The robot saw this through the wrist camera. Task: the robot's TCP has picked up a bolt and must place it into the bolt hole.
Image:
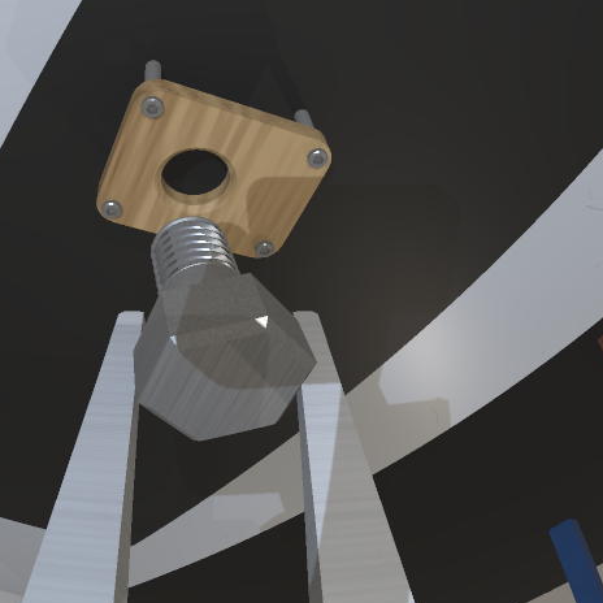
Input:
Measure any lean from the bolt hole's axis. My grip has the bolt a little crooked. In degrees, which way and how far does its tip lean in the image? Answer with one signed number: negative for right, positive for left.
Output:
6.8°
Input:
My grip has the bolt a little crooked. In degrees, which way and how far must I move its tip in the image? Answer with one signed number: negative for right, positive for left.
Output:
-6.8°
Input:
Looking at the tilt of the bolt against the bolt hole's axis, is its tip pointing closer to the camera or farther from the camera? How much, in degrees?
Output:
farther, 7.9°
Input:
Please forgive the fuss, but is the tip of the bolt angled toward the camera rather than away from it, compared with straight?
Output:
No
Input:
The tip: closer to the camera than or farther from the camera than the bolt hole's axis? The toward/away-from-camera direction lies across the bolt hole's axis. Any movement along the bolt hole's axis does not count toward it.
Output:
closer
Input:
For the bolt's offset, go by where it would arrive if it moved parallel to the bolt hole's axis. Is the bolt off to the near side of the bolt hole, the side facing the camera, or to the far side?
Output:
near
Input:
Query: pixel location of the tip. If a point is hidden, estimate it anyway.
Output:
[188, 246]
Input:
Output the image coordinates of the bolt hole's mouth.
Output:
[195, 182]
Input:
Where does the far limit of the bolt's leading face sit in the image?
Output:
[191, 274]
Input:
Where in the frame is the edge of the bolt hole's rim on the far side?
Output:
[197, 209]
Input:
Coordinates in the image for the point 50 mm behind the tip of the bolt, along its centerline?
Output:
[229, 387]
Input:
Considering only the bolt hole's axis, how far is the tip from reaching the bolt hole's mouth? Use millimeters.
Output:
36 mm
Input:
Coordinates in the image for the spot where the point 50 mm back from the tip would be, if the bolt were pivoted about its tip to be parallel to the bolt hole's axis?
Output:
[200, 411]
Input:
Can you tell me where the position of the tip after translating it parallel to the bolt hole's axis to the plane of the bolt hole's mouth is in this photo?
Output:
[183, 166]
